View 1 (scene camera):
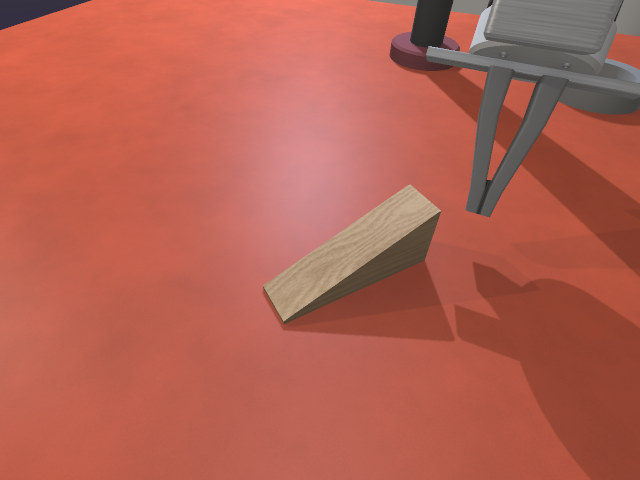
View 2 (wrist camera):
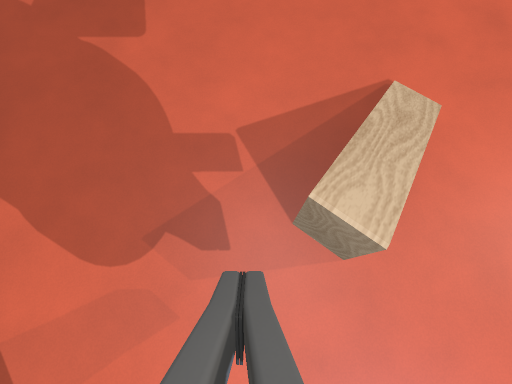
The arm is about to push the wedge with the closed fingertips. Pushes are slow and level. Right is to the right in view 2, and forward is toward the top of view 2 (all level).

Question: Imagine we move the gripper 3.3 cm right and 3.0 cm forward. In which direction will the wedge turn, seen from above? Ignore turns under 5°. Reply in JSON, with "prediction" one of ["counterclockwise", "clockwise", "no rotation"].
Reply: {"prediction": "no rotation"}

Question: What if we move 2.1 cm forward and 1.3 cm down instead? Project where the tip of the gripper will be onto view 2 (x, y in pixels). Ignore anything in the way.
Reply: [245, 238]

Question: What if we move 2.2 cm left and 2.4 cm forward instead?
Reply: [188, 225]
